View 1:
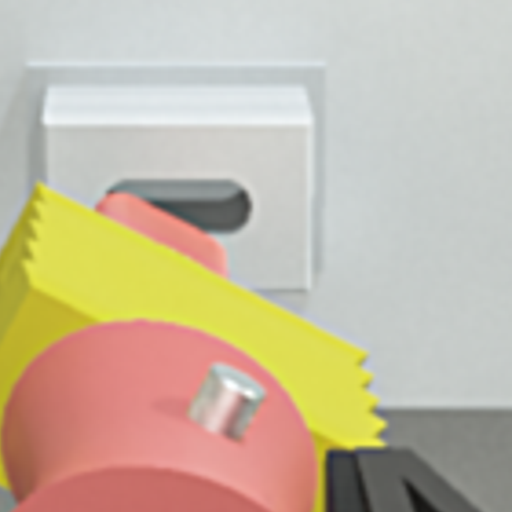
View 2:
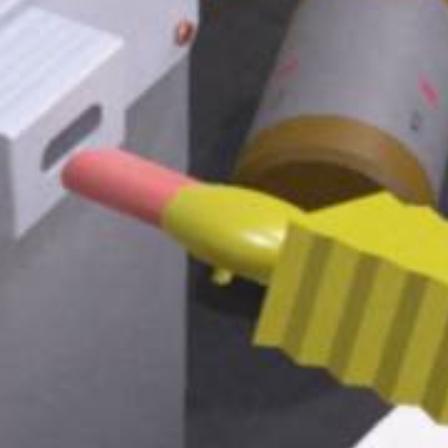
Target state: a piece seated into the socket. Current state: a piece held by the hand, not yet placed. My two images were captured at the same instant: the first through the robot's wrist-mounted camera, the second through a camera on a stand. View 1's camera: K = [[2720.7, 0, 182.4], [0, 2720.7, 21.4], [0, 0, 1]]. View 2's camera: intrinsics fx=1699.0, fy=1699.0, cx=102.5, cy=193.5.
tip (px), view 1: (159, 238)
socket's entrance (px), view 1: (177, 207)
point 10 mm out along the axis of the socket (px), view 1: (178, 236)
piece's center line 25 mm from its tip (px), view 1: (159, 321)
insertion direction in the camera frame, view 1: [-0.01, -0.18, 0.98]
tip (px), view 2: (87, 167)
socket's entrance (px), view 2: (72, 139)
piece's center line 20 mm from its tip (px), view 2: (229, 225)
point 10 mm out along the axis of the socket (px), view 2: (141, 166)
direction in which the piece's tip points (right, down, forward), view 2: [-0.83, -0.34, 0.45]
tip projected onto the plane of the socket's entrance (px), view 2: (65, 158)
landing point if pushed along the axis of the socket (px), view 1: (159, 228)
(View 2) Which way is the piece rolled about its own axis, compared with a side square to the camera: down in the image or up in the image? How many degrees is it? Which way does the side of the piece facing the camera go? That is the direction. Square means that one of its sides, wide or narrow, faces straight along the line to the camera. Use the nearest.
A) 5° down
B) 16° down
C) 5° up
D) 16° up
B
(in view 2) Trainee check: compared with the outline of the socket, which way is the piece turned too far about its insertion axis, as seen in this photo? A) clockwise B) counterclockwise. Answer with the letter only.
A
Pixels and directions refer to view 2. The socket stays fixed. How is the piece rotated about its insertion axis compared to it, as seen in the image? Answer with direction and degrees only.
clockwise 28 degrees
